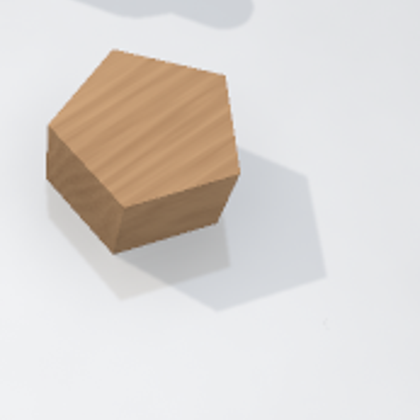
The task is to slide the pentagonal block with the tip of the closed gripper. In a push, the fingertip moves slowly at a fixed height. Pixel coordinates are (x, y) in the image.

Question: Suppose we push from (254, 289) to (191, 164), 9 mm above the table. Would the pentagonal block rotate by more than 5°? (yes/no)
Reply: yes
